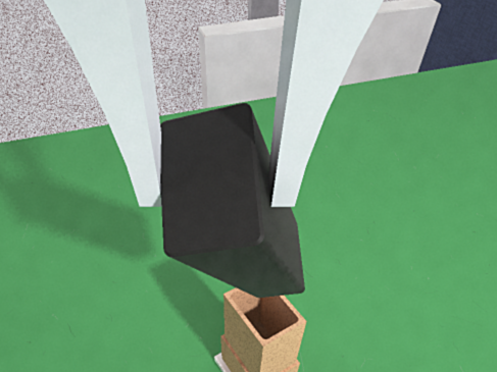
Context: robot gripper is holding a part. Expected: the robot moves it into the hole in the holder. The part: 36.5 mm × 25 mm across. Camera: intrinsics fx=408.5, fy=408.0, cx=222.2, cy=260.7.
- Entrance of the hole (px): (263, 307)
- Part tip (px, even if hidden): (275, 259)
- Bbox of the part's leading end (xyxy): [249, 222, 303, 296]
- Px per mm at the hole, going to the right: 1.7
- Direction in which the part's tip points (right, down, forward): [0.28, 0.18, 0.94]
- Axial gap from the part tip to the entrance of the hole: 49.3 mm
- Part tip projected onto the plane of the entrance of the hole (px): (269, 313)
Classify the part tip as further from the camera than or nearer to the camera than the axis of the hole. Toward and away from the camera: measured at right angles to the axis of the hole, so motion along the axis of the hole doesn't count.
Nearer
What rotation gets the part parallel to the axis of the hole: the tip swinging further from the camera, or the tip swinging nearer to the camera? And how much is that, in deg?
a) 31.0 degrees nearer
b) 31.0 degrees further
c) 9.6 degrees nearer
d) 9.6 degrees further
a
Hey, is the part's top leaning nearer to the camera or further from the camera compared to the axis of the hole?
Nearer
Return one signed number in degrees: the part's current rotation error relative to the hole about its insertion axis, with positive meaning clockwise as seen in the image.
31.5
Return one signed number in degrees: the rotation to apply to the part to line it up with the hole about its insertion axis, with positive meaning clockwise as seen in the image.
-31.5
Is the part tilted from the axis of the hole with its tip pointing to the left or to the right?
Right
